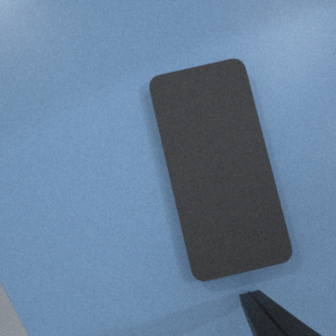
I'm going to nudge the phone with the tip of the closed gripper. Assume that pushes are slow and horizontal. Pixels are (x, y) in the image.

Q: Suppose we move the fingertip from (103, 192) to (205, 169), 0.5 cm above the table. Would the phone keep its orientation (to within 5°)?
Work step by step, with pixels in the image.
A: In the image, it goes mostly right.
The center of mass is at (218, 167).
The push's line passes through the center of mass.
Pushing right, through the center of mass, slides it with almost no turn.
Answer: Yes
